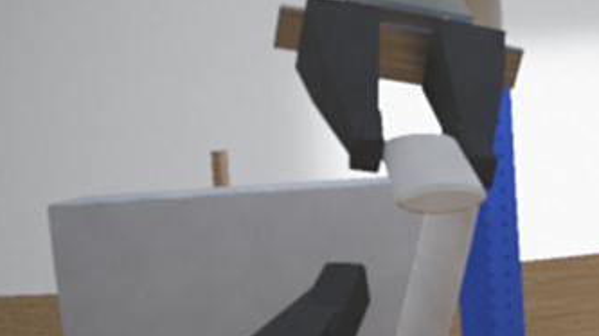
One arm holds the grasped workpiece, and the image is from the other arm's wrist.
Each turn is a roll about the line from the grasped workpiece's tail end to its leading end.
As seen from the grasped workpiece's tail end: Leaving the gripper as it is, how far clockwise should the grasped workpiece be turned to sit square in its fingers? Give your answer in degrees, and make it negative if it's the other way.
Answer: -10
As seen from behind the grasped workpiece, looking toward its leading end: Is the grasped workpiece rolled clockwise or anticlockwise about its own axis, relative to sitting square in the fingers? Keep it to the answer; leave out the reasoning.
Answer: Clockwise
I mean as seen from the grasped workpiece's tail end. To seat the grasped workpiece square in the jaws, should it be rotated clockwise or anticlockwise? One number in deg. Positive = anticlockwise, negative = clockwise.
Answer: 10
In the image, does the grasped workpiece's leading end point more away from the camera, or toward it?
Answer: Toward
